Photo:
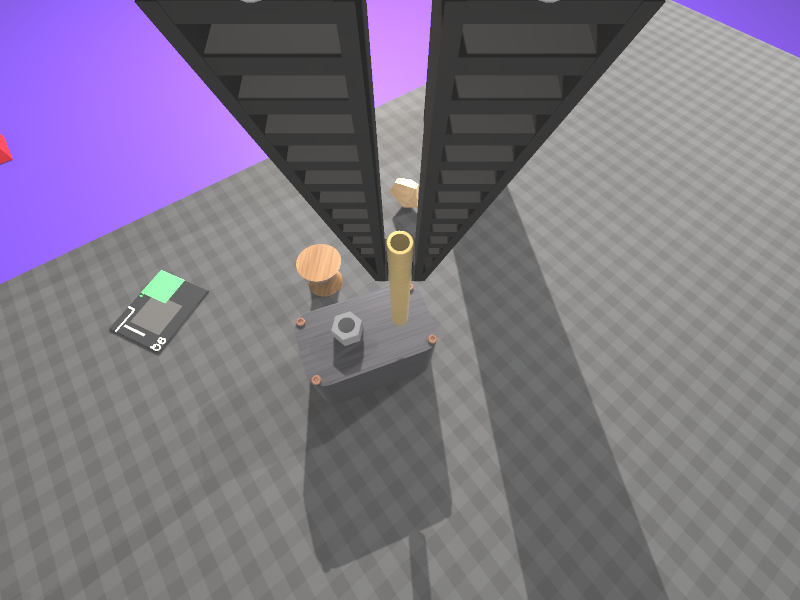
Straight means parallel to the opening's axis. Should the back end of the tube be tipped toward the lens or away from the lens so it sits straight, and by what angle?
Away from the lens, 8°
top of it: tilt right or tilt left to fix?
right
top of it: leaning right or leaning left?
left
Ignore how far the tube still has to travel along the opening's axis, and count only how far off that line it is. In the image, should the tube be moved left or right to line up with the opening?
Left
